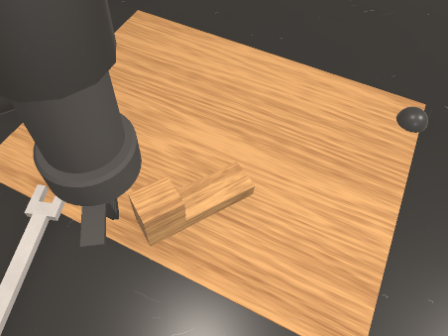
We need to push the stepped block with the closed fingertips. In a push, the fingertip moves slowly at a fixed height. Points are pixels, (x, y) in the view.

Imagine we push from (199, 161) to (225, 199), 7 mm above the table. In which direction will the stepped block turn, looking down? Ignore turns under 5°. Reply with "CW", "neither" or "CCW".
CW
